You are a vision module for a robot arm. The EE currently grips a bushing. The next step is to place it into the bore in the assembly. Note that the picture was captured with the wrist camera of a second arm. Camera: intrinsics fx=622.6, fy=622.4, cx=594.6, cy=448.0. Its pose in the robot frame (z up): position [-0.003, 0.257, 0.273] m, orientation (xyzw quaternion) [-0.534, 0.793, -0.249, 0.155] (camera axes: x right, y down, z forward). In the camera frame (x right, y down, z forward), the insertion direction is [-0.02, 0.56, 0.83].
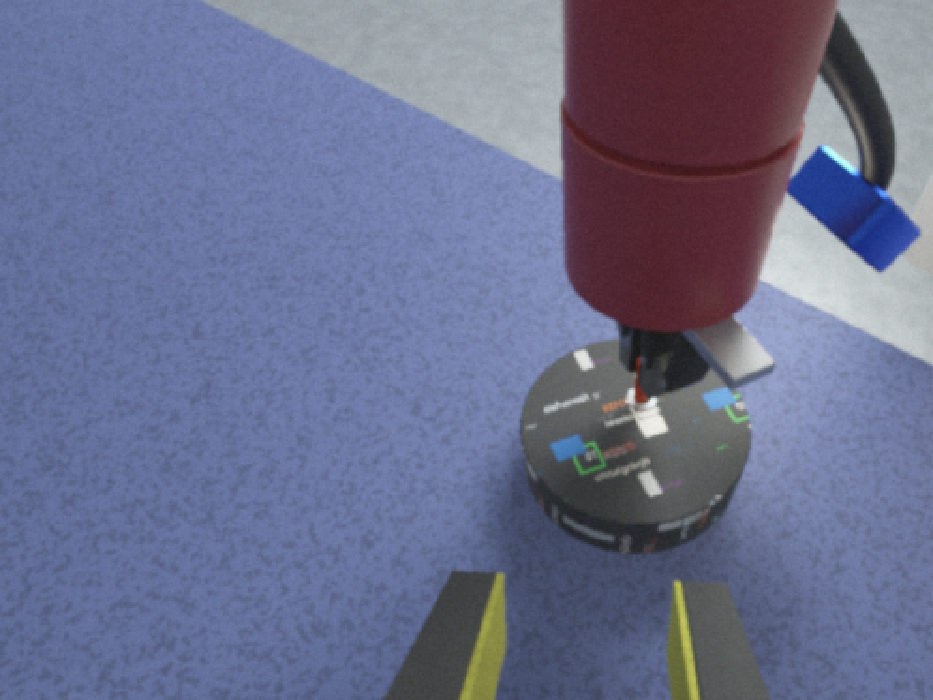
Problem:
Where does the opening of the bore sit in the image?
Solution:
(641, 398)
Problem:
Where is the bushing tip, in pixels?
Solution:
(640, 397)
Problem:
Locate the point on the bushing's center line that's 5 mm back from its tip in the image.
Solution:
(641, 390)
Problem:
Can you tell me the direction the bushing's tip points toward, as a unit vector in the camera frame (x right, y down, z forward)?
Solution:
[-0.02, 0.56, 0.83]
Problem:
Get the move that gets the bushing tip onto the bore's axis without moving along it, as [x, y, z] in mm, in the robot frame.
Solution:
[0.2, -1.1, 0.0]
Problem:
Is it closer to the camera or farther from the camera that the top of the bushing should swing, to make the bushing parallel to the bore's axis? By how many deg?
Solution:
Hard to tell from this view: probably between 12 degrees closer and 35 degrees farther. I'd look again from closer, or from another side.
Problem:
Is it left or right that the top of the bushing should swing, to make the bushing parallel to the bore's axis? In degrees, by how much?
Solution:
Hard to tell from this view: probably between 18 degrees left and 22 degrees right. A closer look or another angle would help.
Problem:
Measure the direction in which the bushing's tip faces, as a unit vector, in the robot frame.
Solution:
[0.00, 0.00, -1.00]
